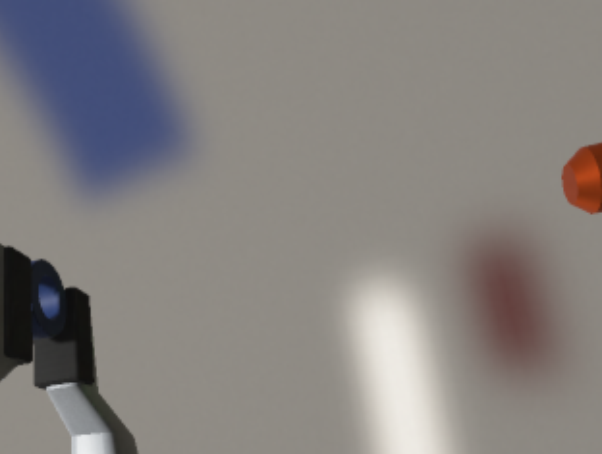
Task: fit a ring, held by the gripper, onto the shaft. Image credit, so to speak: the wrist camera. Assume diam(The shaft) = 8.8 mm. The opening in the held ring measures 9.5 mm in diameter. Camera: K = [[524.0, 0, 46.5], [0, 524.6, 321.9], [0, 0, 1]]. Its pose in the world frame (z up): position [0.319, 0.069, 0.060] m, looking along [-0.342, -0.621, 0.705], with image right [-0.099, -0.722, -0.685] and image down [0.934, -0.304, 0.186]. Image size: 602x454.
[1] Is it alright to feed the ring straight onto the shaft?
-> Not yet. Tilt the ring's back end 4 degrees away from the camera, pivoting on its leading end. Then push it straight on.
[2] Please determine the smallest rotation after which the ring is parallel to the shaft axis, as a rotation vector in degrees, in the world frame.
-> [4, -1, 0]
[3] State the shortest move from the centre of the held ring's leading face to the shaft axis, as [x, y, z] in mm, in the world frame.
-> [-0.1, 0.1, 0.0]
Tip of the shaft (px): [569, 184]
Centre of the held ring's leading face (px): [49, 297]
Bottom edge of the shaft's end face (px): [572, 204]
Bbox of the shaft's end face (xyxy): [561, 164, 577, 204]
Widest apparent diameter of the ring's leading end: 78 px
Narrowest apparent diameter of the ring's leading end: 35 px
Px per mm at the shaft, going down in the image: 7.6
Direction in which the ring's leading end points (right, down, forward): [0.87, -0.14, -0.46]
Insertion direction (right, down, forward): [0.84, -0.16, -0.52]
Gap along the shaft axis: 81.2 mm
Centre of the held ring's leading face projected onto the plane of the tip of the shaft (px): [569, 185]
